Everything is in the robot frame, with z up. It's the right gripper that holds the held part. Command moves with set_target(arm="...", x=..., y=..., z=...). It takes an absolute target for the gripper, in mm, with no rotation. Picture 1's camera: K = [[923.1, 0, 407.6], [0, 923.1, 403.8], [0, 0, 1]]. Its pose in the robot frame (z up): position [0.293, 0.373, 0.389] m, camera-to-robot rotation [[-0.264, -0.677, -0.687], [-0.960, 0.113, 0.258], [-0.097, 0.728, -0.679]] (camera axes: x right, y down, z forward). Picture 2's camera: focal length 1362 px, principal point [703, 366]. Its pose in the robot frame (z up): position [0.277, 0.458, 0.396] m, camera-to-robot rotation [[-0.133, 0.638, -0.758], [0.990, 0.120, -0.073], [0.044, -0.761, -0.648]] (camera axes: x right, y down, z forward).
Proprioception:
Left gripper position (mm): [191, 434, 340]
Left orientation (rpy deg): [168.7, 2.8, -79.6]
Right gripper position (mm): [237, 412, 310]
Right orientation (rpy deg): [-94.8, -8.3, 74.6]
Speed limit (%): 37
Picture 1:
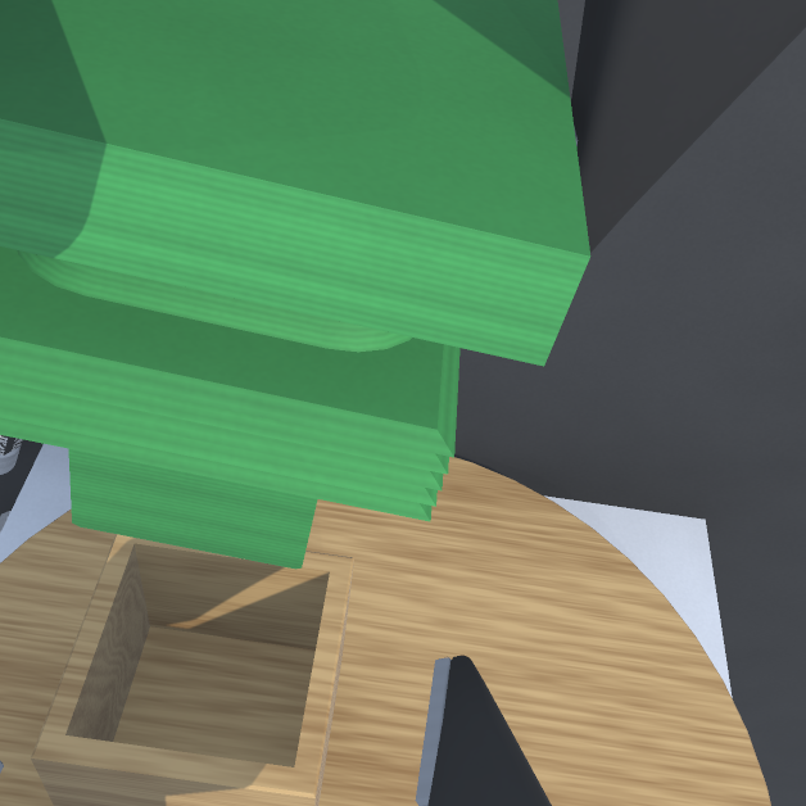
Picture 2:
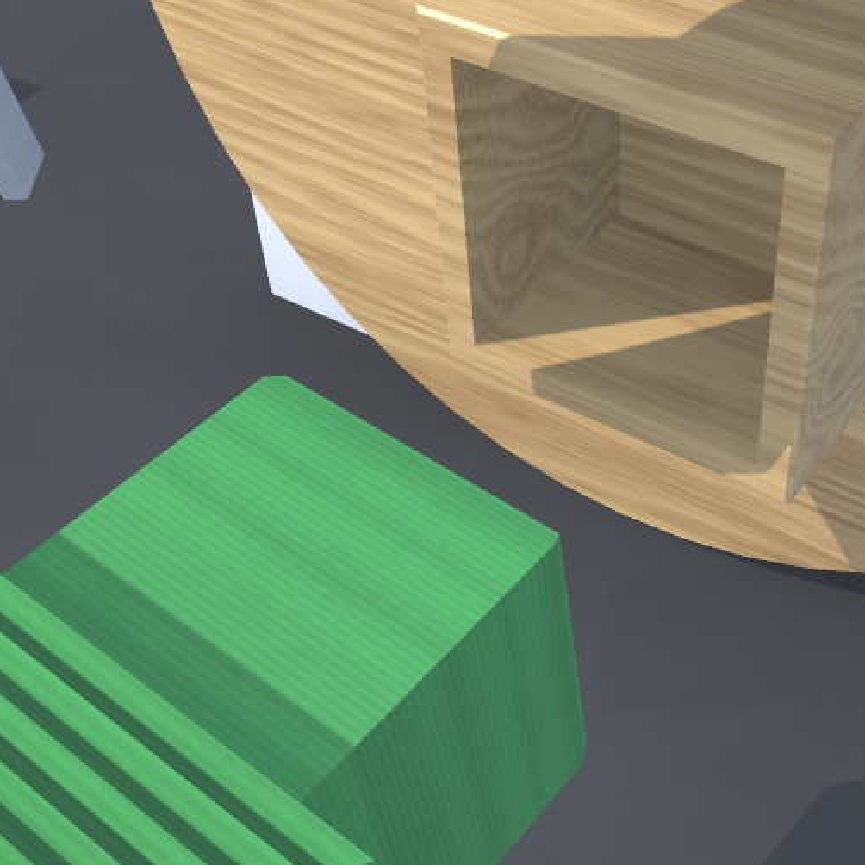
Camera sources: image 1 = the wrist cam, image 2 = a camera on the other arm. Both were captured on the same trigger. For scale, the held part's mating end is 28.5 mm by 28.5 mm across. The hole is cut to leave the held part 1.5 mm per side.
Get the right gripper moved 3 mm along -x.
set_target(arm="right", x=234, y=412, z=310)

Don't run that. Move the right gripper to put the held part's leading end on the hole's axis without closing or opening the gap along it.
set_target(arm="right", x=237, y=411, z=322)
